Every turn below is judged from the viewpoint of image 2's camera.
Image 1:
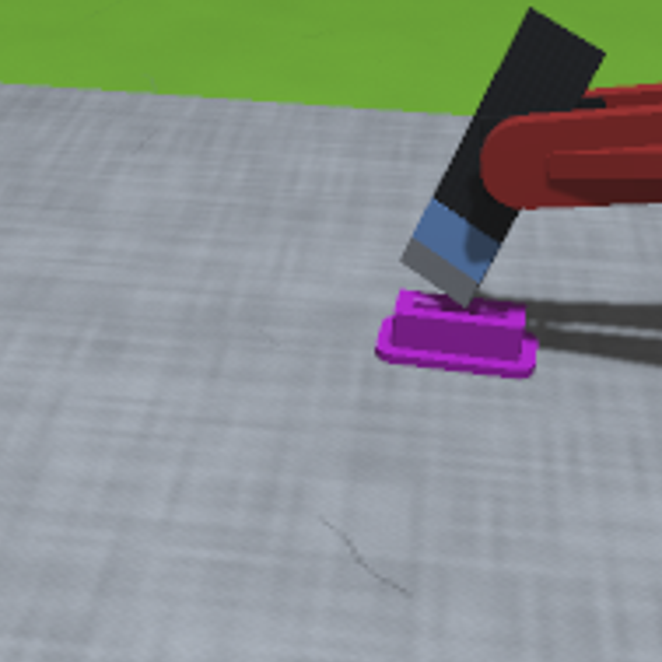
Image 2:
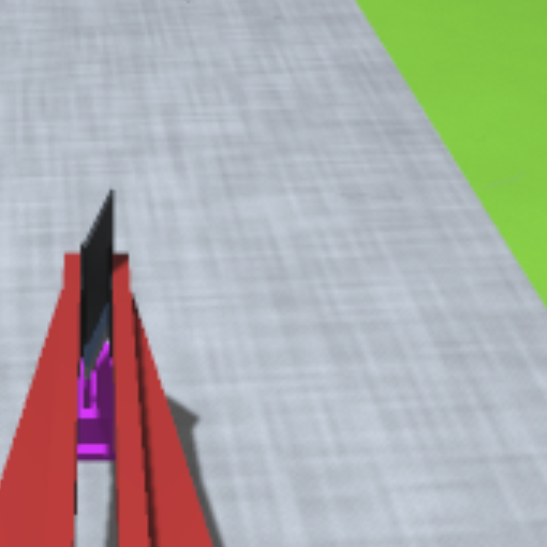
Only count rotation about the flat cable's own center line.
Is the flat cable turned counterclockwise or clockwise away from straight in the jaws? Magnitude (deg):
clockwise, 24°
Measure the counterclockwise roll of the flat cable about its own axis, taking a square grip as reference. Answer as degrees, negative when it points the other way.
-24
